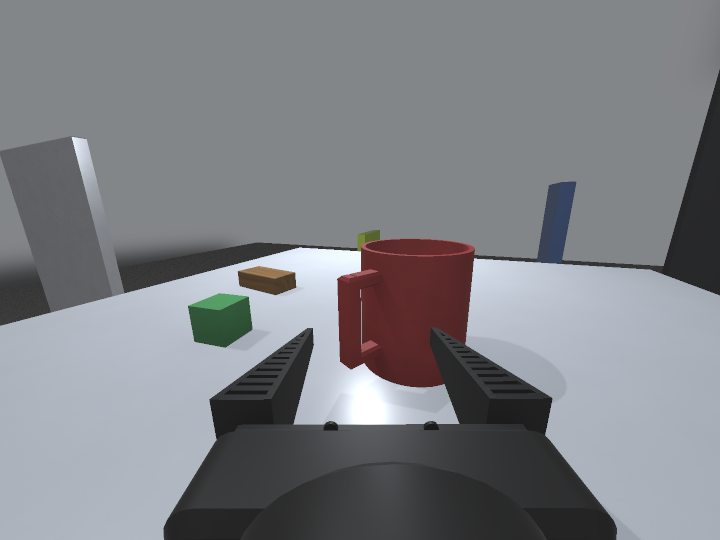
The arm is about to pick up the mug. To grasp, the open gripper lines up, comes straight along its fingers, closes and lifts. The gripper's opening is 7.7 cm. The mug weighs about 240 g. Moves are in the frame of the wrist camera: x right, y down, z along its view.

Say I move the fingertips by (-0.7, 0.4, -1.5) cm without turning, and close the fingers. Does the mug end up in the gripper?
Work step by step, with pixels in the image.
Open fingertips: (297, 350) and (425, 349)
Their height above the table: 3.9 cm
Way in: clear.
Between the pads: nothing. They close 0.7 cm short of it.
Answer: No
